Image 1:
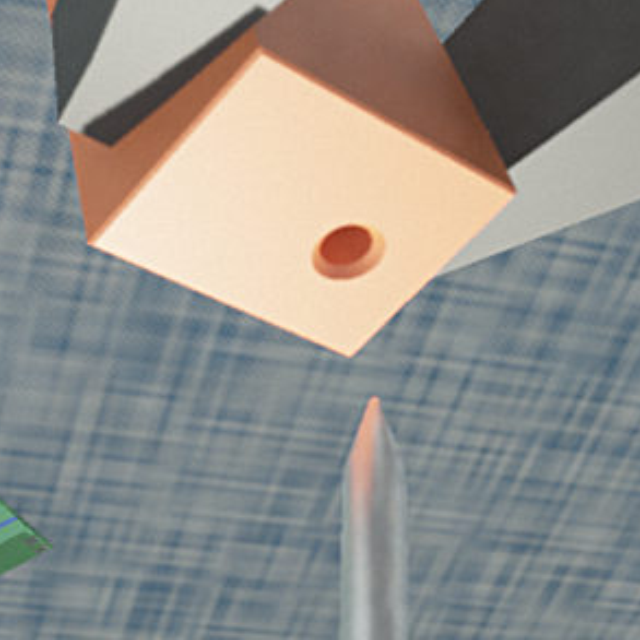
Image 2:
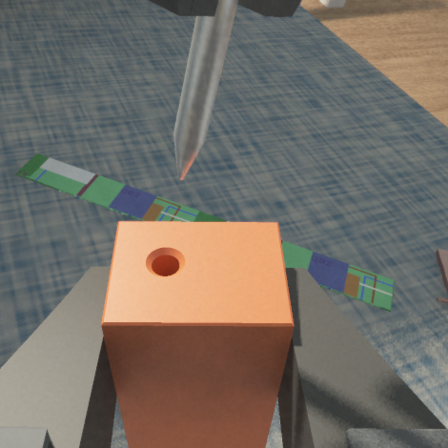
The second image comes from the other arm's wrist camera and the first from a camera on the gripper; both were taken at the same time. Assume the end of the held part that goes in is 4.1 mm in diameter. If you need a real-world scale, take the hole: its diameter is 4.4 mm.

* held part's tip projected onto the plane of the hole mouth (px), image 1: (320, 244)
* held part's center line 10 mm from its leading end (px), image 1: (374, 520)
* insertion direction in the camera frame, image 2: [-0.01, 0.71, 0.70]
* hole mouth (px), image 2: (165, 261)
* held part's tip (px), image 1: (374, 400)
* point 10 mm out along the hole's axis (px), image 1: (382, 344)
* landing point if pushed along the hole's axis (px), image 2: (182, 259)
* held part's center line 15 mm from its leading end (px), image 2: (204, 69)
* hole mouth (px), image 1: (348, 252)
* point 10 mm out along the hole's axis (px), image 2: (162, 214)
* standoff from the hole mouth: 16.2 mm

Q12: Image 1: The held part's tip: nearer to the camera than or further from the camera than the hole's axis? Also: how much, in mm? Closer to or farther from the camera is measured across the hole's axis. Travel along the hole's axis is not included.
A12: 1.9 mm nearer

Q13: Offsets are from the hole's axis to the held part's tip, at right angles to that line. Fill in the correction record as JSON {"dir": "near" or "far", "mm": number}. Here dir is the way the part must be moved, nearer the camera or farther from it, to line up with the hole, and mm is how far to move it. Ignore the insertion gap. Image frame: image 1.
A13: {"dir": "far", "mm": 1.9}
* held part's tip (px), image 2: (180, 178)

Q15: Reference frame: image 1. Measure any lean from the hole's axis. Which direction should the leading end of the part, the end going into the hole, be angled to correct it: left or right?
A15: left

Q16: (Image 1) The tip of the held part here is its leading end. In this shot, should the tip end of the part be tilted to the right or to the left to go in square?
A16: It should be tilted to the left.

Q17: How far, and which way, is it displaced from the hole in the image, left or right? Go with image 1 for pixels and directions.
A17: 1.9 mm left

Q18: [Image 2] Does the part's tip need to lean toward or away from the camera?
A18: It needs to lean away from the camera.

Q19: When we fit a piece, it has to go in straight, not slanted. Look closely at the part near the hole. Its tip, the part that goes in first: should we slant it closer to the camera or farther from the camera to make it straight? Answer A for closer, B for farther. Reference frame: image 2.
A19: B
